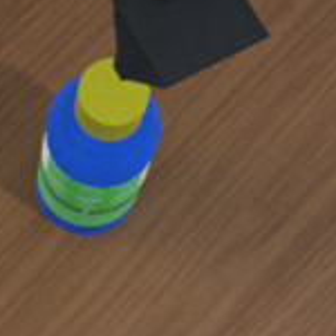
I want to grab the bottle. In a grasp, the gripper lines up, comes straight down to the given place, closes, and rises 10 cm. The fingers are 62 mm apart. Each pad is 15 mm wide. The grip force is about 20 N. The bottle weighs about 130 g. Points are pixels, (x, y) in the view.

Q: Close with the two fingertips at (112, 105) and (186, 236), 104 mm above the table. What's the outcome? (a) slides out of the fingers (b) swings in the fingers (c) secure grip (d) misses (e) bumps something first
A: e
